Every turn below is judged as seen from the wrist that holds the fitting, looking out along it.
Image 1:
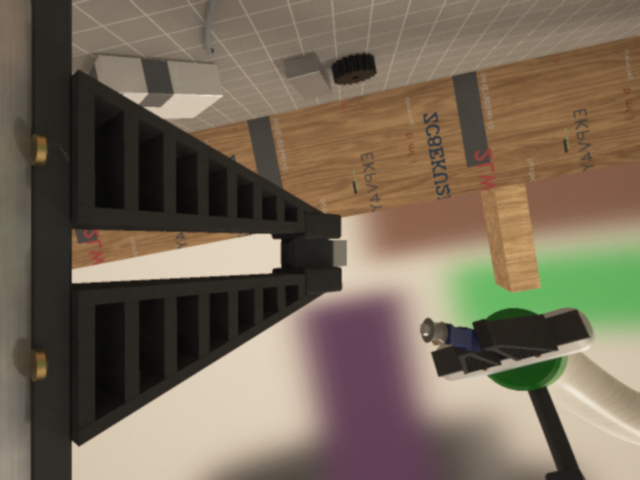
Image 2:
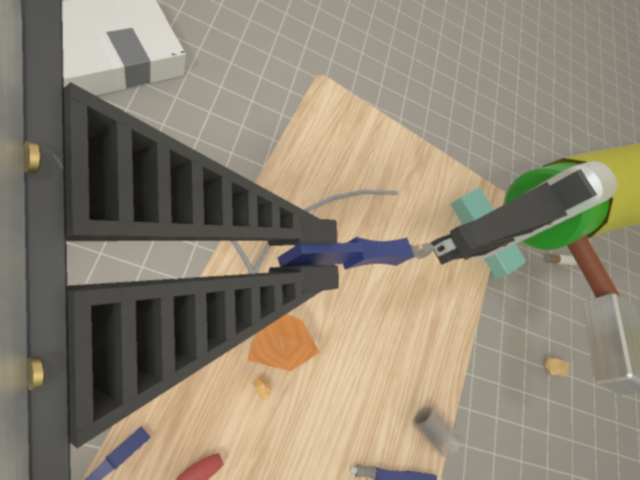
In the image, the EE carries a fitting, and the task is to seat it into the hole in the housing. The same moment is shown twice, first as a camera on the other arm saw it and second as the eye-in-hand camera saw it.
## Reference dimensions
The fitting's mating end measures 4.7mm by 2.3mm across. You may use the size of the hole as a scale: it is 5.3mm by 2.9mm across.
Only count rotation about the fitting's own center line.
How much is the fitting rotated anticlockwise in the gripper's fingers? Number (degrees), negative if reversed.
22
